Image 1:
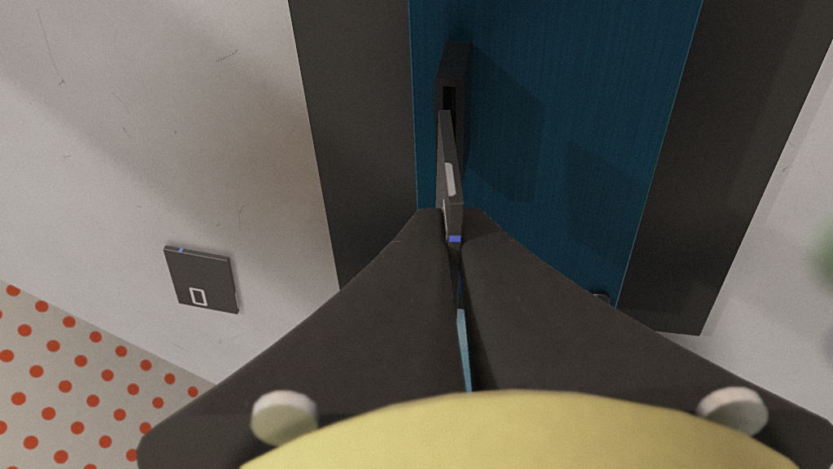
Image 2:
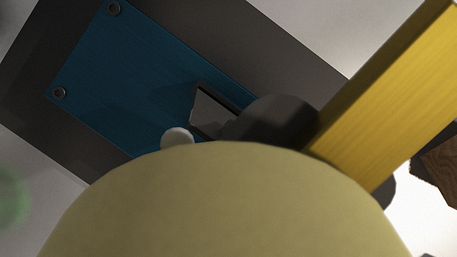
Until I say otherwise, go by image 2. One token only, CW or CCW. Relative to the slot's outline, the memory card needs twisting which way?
CCW
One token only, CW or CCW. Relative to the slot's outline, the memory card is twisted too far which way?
CW
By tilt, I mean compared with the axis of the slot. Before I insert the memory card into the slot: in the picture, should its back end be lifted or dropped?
Lifted
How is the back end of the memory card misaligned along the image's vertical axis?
Tilted down
